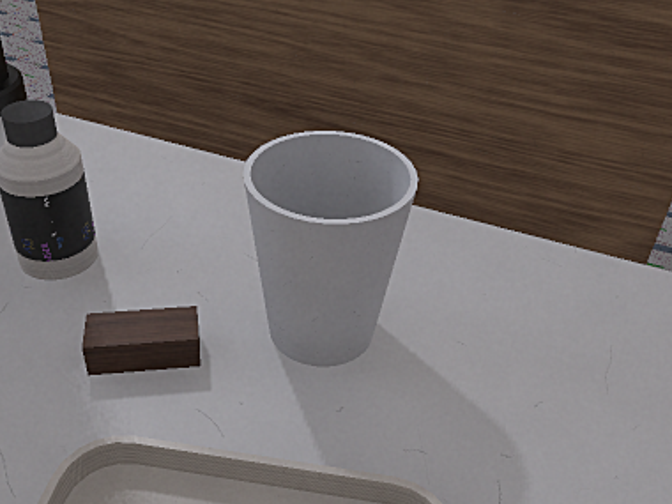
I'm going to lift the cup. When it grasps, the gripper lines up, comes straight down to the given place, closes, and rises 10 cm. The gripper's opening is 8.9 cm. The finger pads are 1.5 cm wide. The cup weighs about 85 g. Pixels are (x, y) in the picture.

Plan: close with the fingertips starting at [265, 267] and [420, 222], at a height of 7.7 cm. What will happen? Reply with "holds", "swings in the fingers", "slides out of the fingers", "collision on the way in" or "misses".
holds
